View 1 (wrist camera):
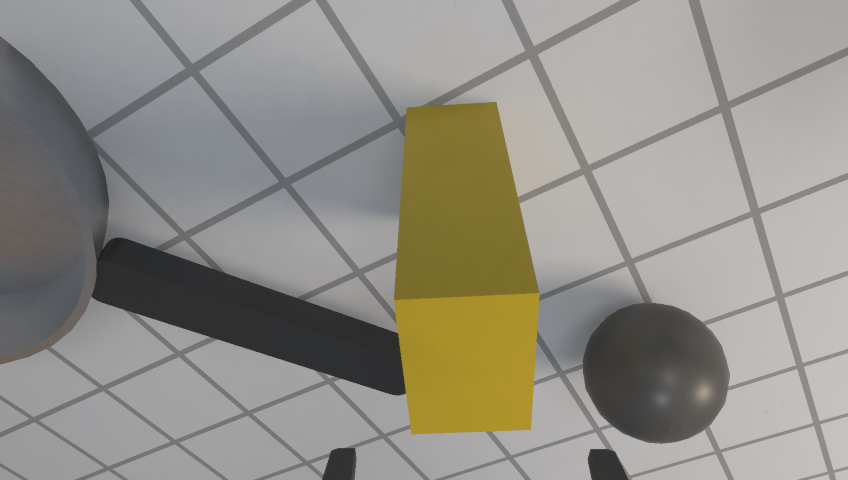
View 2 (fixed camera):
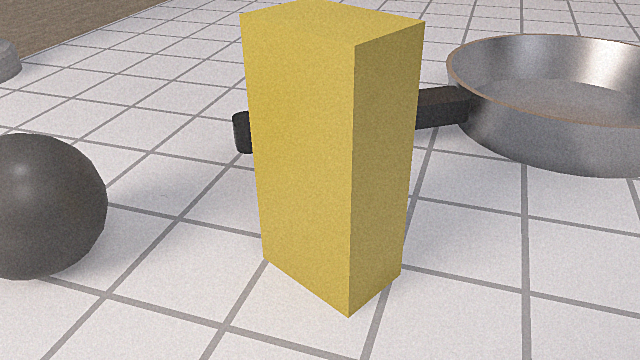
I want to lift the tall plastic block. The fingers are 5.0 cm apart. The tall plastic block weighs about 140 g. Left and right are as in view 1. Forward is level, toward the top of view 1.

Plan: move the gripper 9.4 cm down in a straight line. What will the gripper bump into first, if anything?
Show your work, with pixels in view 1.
Path of the gripper's tip: [472, 453] to [455, 210]
Height above the table: 12.1 cm to 2.7 cm
After 8.5 cm, the body of the gripper hits the tall plastic block at [534, 363].
Answer: The tall plastic block
